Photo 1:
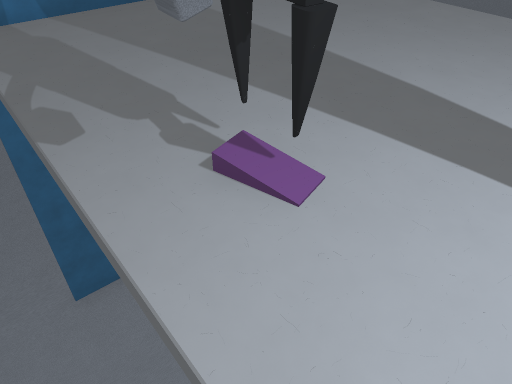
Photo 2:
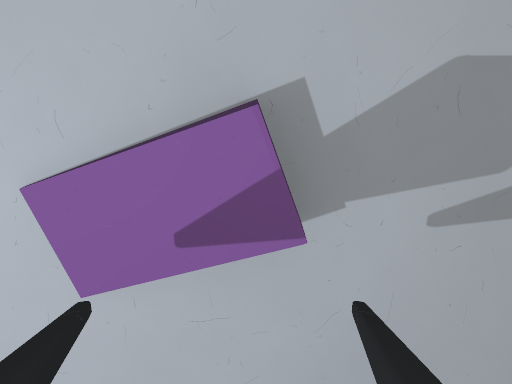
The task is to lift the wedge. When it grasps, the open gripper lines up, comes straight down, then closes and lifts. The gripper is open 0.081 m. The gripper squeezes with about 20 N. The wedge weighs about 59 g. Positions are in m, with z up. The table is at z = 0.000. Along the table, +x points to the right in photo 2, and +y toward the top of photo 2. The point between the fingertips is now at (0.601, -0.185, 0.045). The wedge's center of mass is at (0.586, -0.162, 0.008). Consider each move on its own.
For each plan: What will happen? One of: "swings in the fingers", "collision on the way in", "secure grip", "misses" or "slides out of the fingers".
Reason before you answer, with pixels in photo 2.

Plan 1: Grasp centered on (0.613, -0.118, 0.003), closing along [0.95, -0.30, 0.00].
Open fingertips: (151, 44) and (365, 114)
Their height above the table: 0.003 m
Way in: clear.
Between the pads: nothing. They close 0.004 m to the side of it.
Answer: misses

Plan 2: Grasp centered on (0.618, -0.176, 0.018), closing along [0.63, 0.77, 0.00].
Open fingertips: (206, 317) and (348, 161)
Their height above the table: 0.018 m
Way in: clear.
The fingers overlap it by 0.004 m from their tips.
They meet a corner or a slope.
That's too steep for friction to hold.
Answer: slides out of the fingers
